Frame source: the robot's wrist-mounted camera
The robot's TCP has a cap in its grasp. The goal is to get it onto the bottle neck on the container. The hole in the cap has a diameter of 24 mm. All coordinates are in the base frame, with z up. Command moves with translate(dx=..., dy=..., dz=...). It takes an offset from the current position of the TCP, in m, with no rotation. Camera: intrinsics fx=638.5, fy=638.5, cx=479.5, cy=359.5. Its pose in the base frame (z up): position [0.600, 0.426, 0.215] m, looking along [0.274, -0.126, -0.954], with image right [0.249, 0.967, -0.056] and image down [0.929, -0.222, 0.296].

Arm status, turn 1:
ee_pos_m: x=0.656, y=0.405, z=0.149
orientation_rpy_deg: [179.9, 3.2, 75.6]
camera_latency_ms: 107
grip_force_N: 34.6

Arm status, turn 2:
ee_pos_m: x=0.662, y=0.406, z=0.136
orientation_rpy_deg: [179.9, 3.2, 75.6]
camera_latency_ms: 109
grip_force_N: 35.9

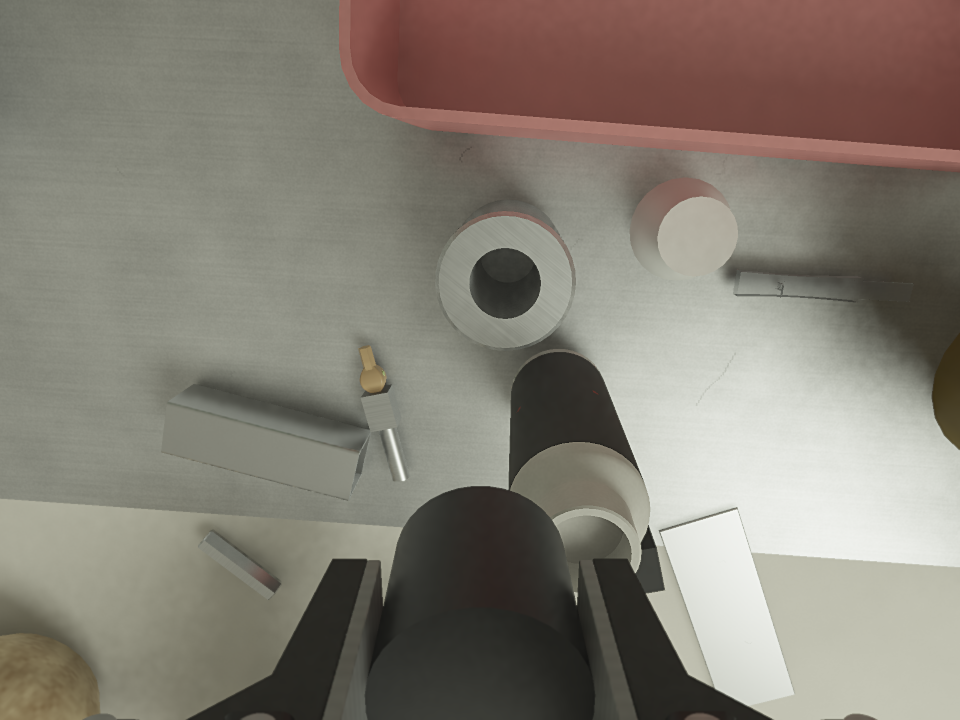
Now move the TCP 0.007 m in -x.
translate(dx=-0.007, dy=0.000, dz=0.000)
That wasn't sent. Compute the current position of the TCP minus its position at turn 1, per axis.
x=0.006, y=0.001, z=-0.013
